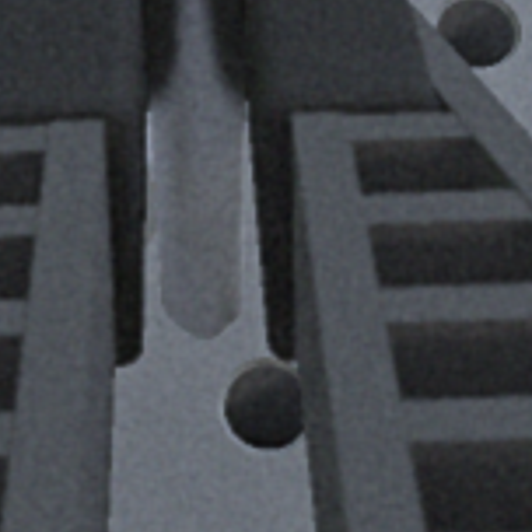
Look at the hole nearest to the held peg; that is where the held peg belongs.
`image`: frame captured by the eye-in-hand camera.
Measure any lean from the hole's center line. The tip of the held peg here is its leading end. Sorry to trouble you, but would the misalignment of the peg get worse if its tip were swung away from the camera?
No
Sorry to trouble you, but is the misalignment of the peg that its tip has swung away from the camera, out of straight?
No
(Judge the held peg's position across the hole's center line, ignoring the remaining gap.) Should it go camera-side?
Yes.
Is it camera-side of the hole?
No.
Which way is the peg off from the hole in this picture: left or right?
left
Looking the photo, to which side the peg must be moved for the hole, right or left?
Right
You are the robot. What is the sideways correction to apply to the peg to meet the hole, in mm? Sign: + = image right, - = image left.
+6 mm
